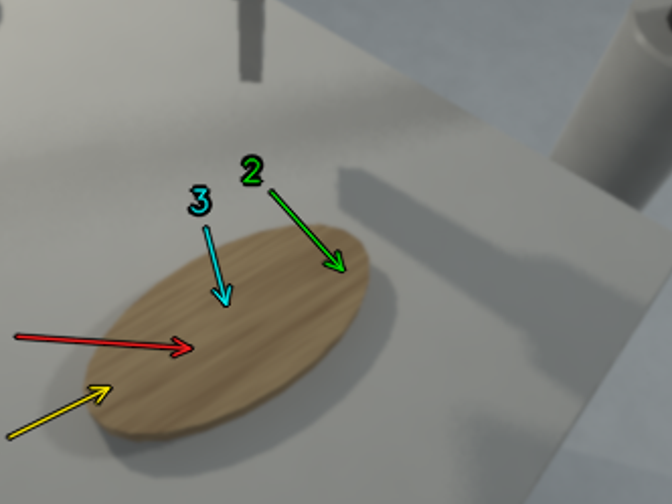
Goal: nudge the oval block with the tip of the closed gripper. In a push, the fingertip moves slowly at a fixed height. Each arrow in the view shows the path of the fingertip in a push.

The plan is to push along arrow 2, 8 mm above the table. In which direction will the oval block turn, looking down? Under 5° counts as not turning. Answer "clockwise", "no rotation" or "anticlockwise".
clockwise
